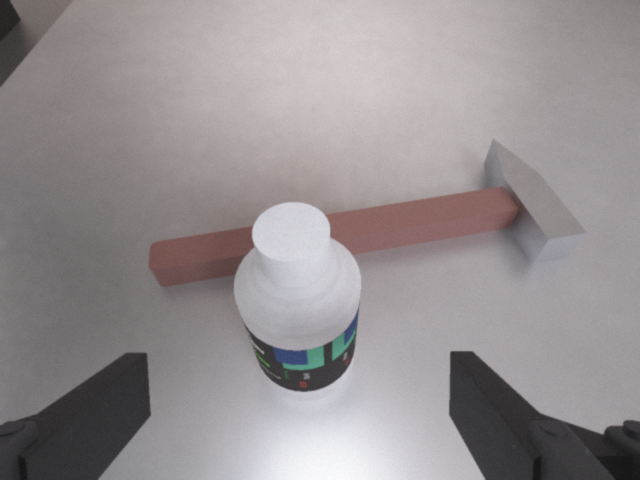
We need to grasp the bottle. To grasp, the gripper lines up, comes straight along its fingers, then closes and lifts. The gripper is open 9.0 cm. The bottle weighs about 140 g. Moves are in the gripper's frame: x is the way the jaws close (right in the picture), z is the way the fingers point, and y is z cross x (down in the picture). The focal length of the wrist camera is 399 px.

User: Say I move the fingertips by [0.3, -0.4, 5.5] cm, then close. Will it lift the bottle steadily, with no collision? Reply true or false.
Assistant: true

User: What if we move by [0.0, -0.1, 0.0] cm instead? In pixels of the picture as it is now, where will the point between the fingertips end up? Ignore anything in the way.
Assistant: [297, 381]

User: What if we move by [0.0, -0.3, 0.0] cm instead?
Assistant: [297, 374]
